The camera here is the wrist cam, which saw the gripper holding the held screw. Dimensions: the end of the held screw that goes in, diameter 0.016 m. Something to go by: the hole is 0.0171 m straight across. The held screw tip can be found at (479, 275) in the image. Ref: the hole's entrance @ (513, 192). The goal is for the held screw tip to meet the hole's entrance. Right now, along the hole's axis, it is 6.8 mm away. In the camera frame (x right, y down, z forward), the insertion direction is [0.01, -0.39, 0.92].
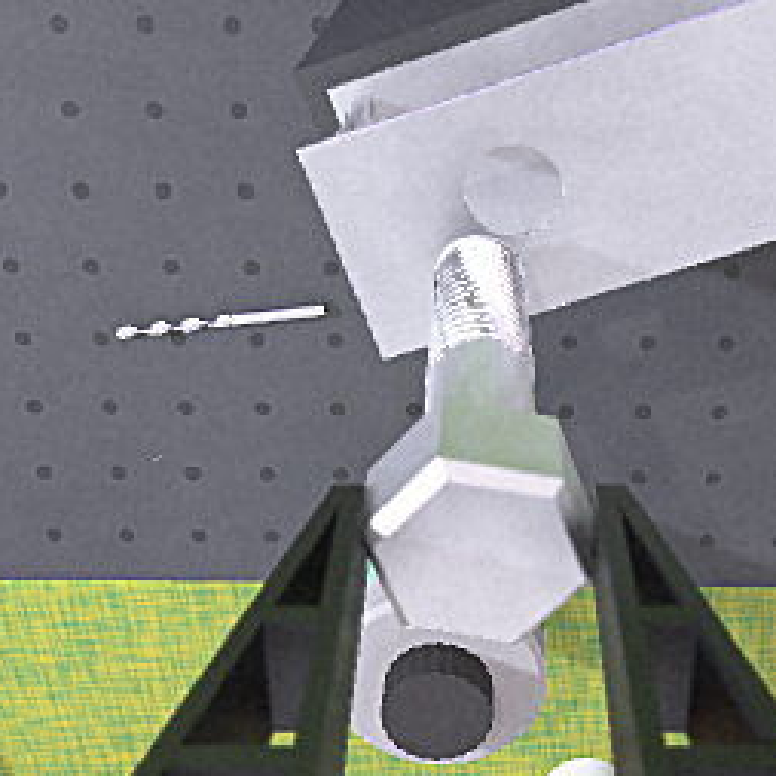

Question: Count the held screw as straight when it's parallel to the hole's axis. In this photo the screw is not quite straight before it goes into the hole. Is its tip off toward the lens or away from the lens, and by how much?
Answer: Toward the lens, 3.7°
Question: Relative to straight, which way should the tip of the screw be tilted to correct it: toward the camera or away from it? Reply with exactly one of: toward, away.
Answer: away
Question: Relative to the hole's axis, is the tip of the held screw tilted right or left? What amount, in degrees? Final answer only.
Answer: left, 0.4°
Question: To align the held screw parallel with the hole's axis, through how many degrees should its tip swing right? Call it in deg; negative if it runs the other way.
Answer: 0.4
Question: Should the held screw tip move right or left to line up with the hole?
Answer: right
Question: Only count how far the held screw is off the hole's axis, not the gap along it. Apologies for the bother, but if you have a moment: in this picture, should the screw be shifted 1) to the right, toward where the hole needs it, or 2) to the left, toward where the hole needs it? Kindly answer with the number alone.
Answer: 1
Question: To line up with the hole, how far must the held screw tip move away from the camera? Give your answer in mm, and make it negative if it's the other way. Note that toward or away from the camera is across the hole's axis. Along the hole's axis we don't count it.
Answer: -13
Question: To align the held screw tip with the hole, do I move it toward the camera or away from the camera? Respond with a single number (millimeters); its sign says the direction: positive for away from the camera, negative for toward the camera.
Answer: -13
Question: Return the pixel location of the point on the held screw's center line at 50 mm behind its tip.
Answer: (479, 437)
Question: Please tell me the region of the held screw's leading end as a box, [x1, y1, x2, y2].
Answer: [437, 236, 521, 312]
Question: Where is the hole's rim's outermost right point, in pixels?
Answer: (562, 191)
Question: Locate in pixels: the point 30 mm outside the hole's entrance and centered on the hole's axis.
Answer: (517, 255)
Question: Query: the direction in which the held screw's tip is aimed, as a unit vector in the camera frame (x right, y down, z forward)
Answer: [0.00, -0.45, 0.89]
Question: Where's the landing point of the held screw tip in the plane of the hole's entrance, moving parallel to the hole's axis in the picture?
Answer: (480, 260)
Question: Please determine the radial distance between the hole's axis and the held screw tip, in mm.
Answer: 14 mm
